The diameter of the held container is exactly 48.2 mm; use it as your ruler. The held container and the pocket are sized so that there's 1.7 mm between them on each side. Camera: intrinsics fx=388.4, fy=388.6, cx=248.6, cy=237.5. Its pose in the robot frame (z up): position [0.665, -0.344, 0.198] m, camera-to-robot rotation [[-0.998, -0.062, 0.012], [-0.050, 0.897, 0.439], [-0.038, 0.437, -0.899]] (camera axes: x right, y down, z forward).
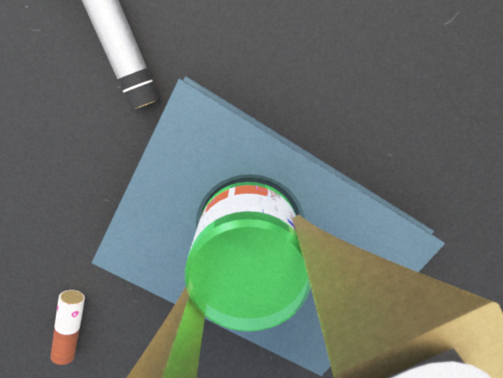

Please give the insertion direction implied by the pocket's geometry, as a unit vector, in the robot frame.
[0.00, 0.00, -1.00]

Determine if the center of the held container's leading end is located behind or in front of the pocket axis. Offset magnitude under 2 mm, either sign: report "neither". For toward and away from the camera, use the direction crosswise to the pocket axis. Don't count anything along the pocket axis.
neither

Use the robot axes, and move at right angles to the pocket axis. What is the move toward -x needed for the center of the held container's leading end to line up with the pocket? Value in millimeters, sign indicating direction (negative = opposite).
0.8

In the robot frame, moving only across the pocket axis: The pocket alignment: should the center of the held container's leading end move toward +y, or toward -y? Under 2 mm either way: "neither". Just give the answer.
neither

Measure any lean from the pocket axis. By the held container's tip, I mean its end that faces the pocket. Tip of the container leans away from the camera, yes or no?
Yes

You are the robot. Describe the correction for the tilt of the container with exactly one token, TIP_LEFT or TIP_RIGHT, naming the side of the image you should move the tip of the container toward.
TIP_RIGHT

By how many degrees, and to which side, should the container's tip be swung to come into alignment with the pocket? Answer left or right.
2 degrees, right

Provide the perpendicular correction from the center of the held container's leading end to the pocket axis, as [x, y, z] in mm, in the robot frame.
[-0.8, 1.3, 0.0]
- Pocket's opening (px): [250, 227]
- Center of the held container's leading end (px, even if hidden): [248, 227]
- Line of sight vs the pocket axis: 24°
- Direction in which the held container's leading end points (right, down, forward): [0.00, -0.40, 0.92]
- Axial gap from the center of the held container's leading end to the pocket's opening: 3.6 mm
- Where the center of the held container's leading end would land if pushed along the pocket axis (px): [248, 224]
